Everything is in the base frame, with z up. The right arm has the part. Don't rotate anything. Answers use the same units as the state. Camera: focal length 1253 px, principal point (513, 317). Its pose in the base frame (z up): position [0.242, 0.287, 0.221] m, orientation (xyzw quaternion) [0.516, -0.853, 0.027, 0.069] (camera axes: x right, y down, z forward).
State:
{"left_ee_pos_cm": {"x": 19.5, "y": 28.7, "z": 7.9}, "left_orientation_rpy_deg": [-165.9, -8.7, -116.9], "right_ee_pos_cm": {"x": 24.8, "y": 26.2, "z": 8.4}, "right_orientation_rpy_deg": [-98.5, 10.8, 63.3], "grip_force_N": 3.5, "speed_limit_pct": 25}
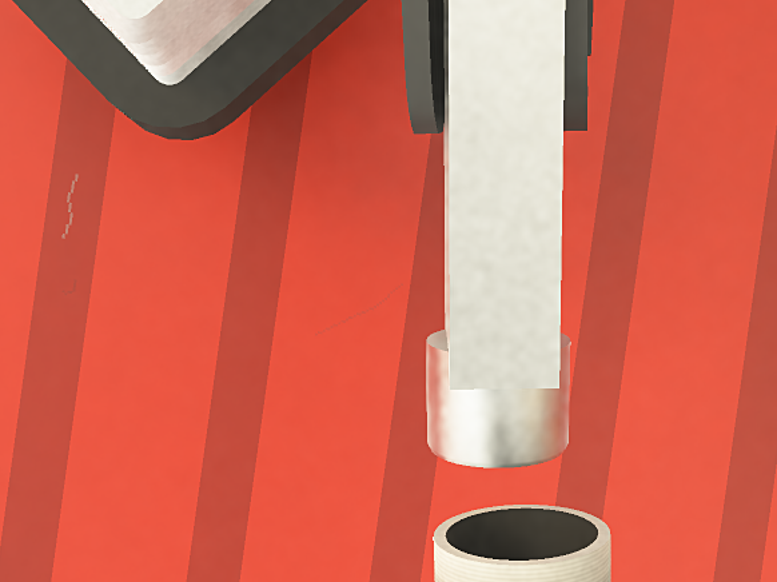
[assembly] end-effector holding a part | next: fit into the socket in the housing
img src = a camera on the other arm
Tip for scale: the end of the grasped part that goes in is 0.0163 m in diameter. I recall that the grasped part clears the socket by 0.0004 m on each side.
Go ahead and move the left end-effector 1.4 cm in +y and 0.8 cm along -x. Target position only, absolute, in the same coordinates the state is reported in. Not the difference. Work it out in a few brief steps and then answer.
Now at {"x": 19.5, "y": 28.7, "z": 7.9}
Move by {"x": -0.8, "y": 1.4, "z": 0.0}
x: 19.5 - 0.8 = 18.7
y: 28.7 + 1.4 = 30.1
z: 7.9 + 0.0 = 7.9
Answer: {"x": 18.7, "y": 30.1, "z": 7.9}
